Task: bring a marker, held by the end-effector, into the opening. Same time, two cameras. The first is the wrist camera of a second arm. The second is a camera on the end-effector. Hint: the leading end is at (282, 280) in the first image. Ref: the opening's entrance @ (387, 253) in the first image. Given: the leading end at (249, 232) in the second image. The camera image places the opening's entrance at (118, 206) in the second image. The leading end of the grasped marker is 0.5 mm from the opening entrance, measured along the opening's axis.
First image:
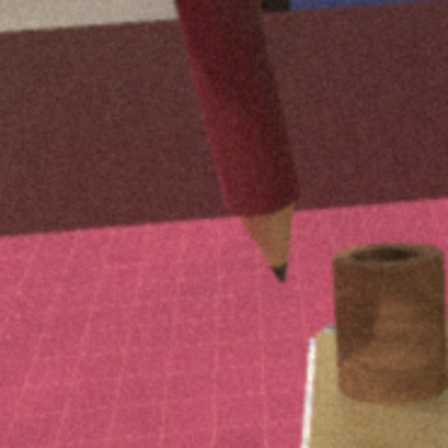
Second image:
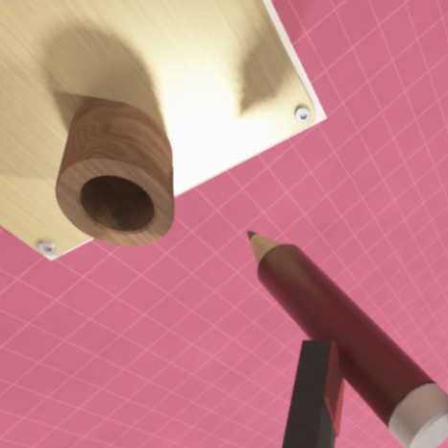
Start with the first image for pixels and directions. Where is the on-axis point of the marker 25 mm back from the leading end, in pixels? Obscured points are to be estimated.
(262, 194)

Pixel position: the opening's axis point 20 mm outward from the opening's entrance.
(384, 183)

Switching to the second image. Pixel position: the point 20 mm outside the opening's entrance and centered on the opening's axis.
(114, 244)

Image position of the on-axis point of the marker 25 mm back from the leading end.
(283, 268)

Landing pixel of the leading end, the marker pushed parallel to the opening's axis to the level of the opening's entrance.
(249, 231)

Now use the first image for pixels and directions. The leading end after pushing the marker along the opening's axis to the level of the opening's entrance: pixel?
(282, 282)

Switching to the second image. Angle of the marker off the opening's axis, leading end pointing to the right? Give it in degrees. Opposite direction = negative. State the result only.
-20

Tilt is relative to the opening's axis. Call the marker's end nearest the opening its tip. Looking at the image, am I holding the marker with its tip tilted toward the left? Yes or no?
Yes

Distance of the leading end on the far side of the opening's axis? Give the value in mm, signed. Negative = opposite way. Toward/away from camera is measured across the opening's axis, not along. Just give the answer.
5.4
